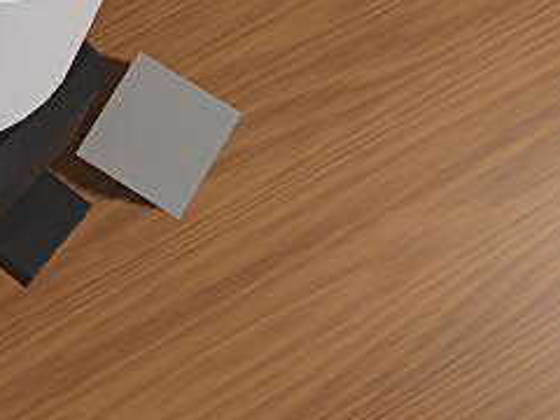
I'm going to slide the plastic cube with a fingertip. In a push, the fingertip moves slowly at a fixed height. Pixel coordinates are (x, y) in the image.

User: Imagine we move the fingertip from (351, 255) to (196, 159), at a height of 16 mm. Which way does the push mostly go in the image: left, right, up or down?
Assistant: left

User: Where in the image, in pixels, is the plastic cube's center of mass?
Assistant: (160, 136)

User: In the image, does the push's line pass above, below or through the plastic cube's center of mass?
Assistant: Through it

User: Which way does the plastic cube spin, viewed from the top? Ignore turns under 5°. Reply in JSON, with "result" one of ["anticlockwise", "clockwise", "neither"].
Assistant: {"result": "neither"}
